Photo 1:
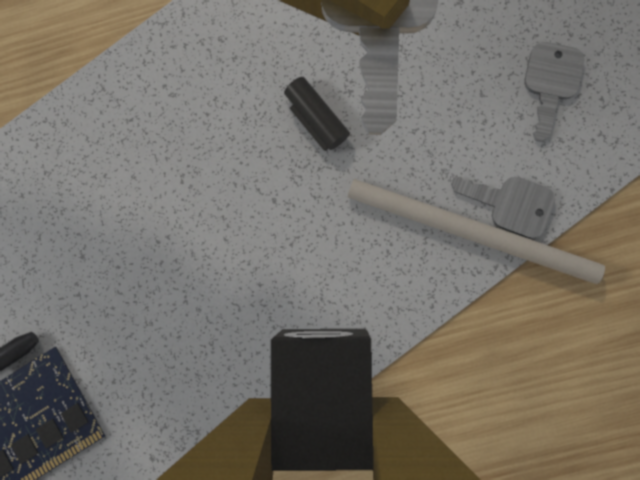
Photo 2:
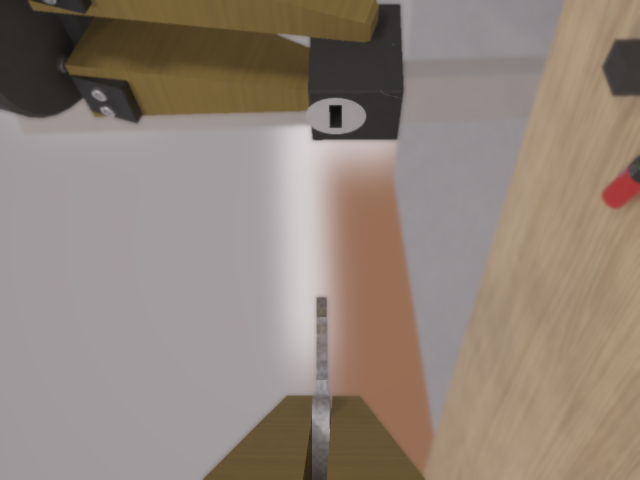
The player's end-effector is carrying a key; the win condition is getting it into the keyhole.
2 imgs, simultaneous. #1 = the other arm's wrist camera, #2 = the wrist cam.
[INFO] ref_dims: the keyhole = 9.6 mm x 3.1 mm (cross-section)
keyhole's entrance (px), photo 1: (318, 334)
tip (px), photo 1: (374, 133)
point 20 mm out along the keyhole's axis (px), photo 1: (317, 242)
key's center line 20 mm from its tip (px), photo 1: (377, 43)
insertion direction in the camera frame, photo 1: [0.01, 1.00, -0.05]
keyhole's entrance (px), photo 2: (335, 116)
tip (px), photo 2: (321, 298)
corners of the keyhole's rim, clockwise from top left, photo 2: (329, 104), (342, 104), (342, 127), (329, 127)
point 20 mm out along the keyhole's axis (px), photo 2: (334, 187)
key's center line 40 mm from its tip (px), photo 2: (322, 476)
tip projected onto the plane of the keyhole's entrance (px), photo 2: (324, 145)
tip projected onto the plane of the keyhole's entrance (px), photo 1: (378, 334)
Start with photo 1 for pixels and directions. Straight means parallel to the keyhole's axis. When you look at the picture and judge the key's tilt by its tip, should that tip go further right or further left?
The tip should go further right.
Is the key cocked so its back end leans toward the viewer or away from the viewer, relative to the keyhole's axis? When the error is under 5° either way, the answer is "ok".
ok
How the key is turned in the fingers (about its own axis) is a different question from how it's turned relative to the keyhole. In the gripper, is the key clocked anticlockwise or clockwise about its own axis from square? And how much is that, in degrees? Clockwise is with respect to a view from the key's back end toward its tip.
0°
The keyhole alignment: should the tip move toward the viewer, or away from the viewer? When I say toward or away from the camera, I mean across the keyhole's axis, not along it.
away
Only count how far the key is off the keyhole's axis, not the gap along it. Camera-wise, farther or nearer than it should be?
Nearer
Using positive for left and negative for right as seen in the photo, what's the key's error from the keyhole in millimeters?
-12.8 mm
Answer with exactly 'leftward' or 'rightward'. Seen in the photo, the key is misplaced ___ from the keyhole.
rightward
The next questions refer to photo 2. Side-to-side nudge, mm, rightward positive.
2.7 mm
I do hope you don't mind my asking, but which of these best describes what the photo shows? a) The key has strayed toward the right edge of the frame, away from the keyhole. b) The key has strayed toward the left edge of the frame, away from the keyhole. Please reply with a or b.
b
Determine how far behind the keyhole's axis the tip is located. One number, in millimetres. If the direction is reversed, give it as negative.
12.9
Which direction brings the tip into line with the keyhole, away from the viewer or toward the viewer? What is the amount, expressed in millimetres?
toward, 12.9 mm
